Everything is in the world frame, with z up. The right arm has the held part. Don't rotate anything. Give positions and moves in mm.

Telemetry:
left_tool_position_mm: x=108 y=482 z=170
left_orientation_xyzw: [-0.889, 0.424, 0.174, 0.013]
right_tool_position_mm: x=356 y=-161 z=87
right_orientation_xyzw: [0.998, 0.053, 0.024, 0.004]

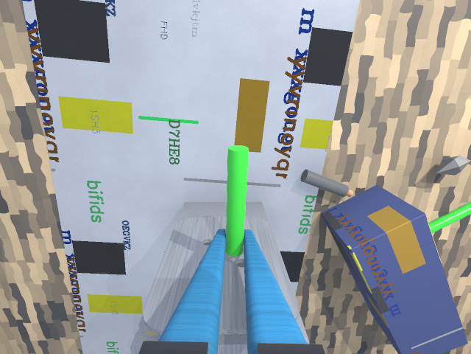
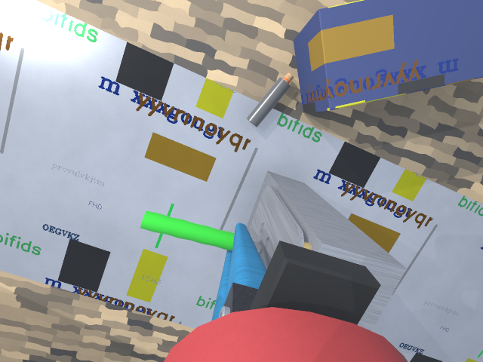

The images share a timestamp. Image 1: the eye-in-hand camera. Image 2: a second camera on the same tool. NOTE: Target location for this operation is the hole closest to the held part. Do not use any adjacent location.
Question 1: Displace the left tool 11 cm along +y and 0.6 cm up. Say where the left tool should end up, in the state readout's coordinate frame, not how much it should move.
x=108 y=592 z=176
